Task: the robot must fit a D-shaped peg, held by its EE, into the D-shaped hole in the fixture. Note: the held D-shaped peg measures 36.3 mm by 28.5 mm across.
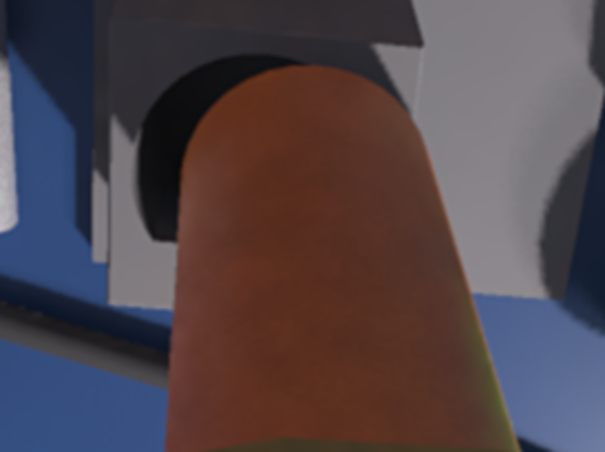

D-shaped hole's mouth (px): (258, 181)
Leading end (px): (307, 188)
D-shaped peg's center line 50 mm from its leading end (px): (328, 365)
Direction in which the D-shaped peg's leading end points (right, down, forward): [-0.08, -0.58, 0.81]
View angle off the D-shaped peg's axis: 24°
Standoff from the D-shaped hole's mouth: 2 mm
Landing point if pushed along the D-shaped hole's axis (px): (307, 183)
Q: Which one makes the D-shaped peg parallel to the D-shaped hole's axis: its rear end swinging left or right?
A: Left
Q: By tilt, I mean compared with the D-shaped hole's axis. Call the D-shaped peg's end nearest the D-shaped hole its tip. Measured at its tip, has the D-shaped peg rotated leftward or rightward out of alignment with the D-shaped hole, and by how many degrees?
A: Leftward, 3°
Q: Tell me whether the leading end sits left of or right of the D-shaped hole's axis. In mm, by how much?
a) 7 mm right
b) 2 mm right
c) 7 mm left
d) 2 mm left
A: a
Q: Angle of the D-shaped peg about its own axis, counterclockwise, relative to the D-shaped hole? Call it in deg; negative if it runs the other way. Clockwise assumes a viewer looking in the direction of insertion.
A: 2
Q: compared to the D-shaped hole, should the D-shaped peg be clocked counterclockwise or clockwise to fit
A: clockwise
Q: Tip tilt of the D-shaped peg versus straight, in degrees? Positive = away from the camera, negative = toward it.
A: -4°
